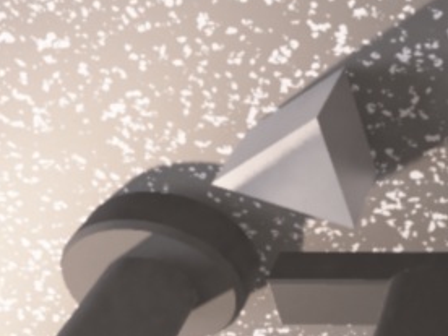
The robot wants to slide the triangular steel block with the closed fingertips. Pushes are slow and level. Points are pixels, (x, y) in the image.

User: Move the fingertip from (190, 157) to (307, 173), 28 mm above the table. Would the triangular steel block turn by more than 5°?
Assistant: Yes.
